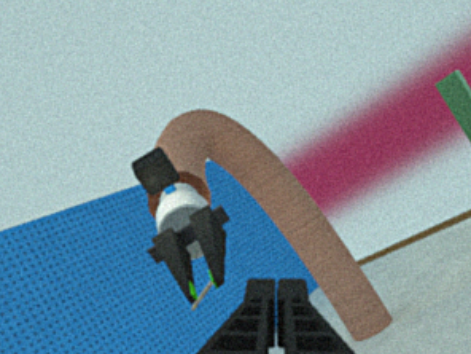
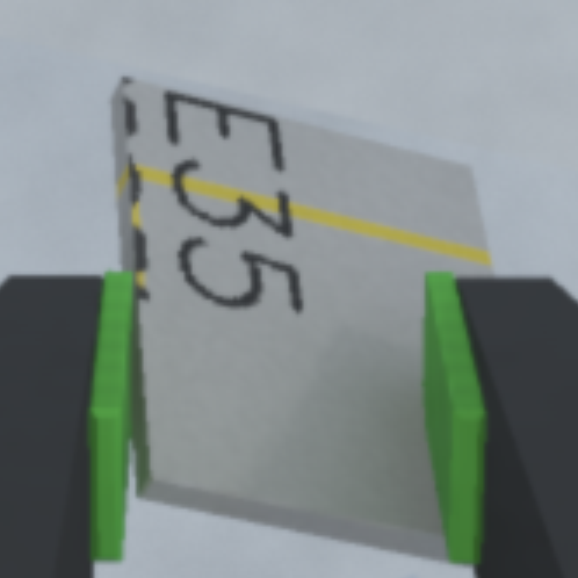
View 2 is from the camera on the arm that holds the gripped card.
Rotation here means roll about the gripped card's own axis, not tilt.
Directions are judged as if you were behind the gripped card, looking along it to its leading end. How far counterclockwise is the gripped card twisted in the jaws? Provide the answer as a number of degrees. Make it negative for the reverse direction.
-22
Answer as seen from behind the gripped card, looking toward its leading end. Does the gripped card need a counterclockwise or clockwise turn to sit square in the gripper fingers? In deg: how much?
Counterclockwise, 22 deg
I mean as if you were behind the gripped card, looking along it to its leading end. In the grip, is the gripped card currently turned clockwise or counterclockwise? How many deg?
Clockwise, 22 deg
